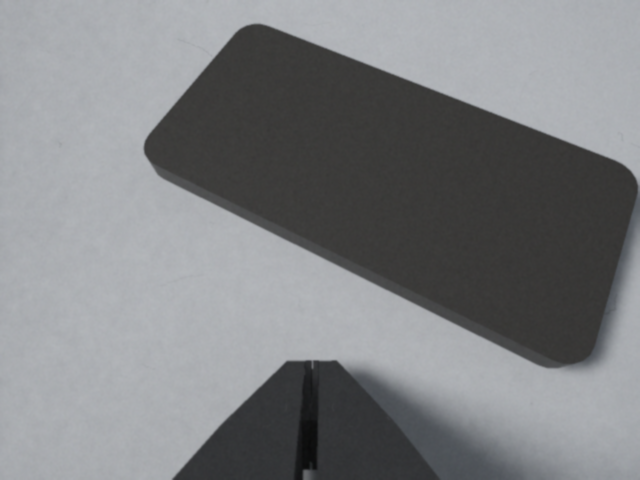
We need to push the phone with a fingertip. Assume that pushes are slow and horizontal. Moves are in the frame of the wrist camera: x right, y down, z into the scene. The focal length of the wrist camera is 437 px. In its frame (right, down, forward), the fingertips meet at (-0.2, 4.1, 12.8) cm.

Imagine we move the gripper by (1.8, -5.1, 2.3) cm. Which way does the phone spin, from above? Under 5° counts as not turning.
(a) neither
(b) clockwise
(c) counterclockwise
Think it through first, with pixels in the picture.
The push goes from (312, 380) to (366, 210).
In the picture, it goes mostly up.
The center of mass is at (382, 169).
The push's line passes through the center of mass.
Pushing up, through the center of mass, slides it with almost no turn.
Answer: a
